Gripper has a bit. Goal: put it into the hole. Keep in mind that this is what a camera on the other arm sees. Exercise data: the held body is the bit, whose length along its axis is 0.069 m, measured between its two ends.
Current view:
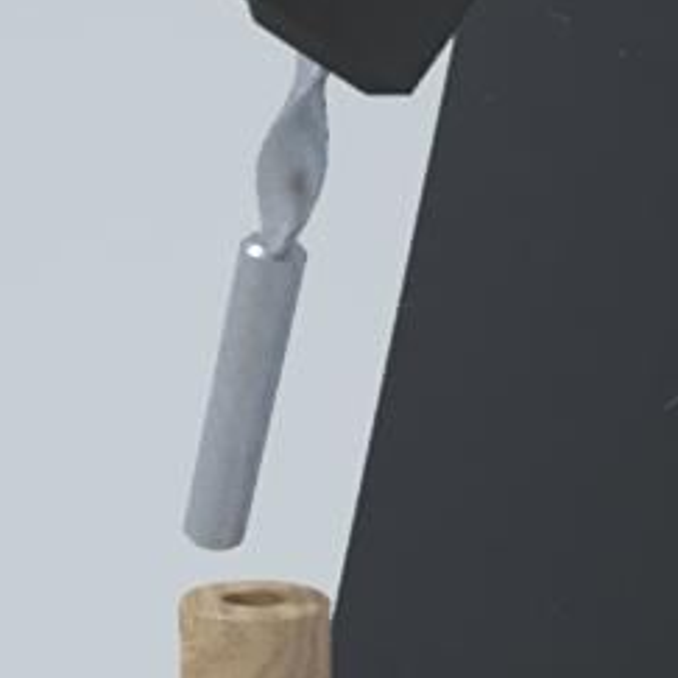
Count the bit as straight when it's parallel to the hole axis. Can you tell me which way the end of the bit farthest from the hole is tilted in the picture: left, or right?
Right
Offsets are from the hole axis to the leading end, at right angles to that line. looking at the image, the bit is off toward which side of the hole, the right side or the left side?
the left side
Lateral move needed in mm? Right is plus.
4.3 mm
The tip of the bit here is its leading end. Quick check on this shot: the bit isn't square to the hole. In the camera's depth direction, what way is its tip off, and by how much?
Away from the camera, 17.4°
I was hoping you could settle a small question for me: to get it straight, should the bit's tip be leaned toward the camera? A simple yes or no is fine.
Yes
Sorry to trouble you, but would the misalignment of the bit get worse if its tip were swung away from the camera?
Yes
